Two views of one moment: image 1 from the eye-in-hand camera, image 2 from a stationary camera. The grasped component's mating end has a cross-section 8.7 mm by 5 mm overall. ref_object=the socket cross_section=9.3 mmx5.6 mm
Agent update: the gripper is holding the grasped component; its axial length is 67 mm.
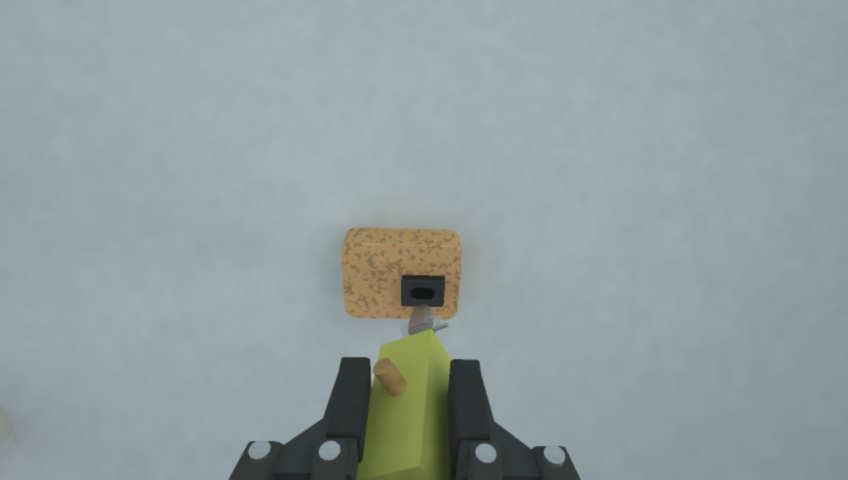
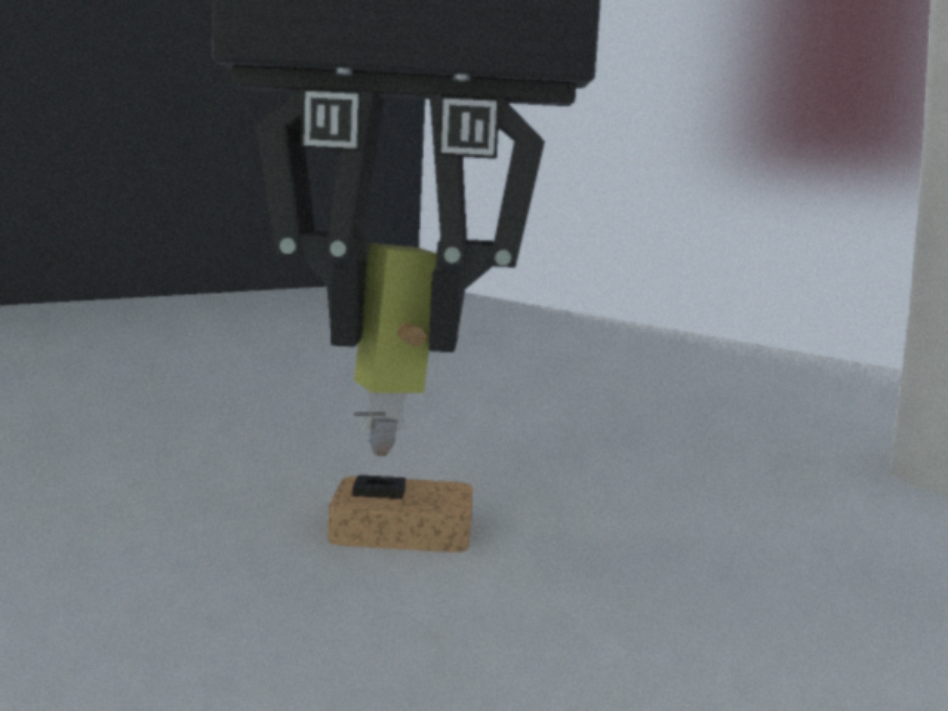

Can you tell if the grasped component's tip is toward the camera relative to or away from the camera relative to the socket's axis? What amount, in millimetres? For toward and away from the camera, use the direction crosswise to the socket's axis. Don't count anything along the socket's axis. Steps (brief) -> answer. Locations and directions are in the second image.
The second image: tip at (380, 454), socket at (379, 481)
The first image: tip at (422, 307), socket at (422, 294)
Let g be the gap along the axis, d the offset away from the second image's camera, and s the offset to the right in the second image
s ≈ 0.0 mm
In the second image it looks 8.5 mm out along the axis: 0.95 g + 0.31 d = 8.5
In the first image it looks 4.7 mm out along the axis: 0.62 g + 0.78 d + 0.06 s = 4.7
Solving: g = 9.4 mm, d = -1.5 mm
=> 1.5 mm toward
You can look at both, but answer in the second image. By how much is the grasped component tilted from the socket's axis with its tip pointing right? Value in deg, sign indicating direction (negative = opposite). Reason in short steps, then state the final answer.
Tip at (380, 454)
50 mm back along its center line: (398, 302)
If it were straight, that would be at (386, 301)
The difference has a component of 12.3 px right
At about 3.2 px/mm, that's 12.3 / 3.2 = 3.8 mm
Its back end leans asin(3.8 / 50) = 4° that way, so its tip points left
=> -4
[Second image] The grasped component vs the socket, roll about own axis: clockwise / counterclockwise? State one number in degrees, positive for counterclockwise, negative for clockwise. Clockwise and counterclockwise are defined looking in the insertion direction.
+29
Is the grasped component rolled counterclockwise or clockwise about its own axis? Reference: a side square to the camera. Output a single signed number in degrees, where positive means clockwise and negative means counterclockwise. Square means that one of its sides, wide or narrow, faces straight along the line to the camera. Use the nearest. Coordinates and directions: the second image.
-24
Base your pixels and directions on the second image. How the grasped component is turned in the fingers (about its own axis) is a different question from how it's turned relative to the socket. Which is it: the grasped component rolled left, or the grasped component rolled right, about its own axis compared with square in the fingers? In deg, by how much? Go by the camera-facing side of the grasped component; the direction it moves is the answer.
29° right
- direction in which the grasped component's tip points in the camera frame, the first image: [0.07, -0.53, 0.85]
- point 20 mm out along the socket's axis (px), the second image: (381, 421)
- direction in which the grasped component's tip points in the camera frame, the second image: [-0.13, 0.98, 0.18]
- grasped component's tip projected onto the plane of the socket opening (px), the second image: (379, 482)
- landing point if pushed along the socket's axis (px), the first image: (422, 291)
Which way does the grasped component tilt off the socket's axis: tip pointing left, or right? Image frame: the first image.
right
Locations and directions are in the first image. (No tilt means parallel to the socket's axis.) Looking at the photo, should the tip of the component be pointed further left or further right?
It should be pointed further left.
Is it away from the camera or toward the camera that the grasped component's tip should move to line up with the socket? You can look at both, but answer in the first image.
away
